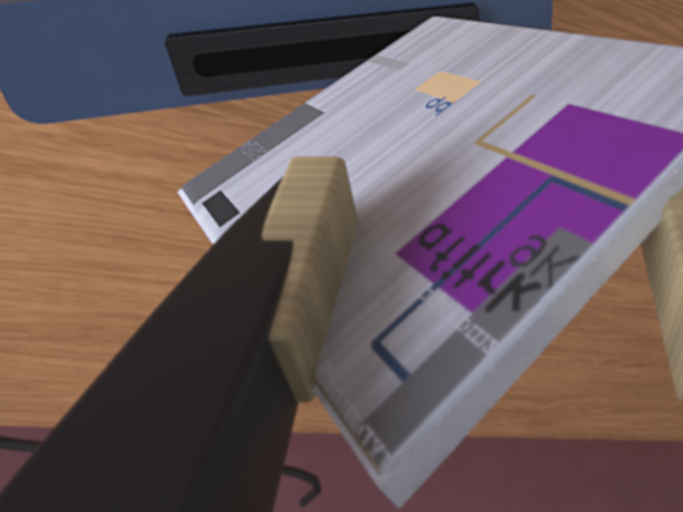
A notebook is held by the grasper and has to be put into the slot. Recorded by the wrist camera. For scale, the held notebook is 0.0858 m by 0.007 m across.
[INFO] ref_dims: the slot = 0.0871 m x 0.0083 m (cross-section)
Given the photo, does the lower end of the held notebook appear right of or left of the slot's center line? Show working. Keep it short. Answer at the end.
Leading end at (326, 101), slot at (334, 50)
Gap along the axis ≈ 37.1 mm
Pushed straight in, it lands at (325, 48)
Its miss has a component of 8.6 px left
Scale that way ≈ 3.14 px/mm
Offset = 8.6 / 3.14 = 2.7 mm
Final answer: Left
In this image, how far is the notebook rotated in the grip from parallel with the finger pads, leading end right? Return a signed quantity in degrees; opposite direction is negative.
-38
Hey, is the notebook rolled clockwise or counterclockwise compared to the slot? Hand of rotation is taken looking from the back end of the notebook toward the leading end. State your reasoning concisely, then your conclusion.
Across its leading end, its midline runs from (189, 195) to (437, 25)
Matched to the slot, that would run from (163, 149) to (449, 65)
So it's rolled about 19° counterclockwise
Final answer: Counterclockwise
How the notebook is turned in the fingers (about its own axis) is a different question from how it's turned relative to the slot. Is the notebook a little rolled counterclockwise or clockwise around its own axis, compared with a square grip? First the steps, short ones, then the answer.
Across its leading end, its midline runs from (189, 195) to (437, 25)
Square in the fingers, that would run from (157, 125) to (451, 83)
So it's rolled about 27° counterclockwise
Final answer: Counterclockwise
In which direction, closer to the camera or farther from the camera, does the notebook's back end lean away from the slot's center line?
Closer
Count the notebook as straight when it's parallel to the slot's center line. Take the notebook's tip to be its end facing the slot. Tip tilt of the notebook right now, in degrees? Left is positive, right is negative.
+22°
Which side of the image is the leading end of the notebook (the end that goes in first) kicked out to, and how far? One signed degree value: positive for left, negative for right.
22°
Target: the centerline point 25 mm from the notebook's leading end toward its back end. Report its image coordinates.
(366, 119)
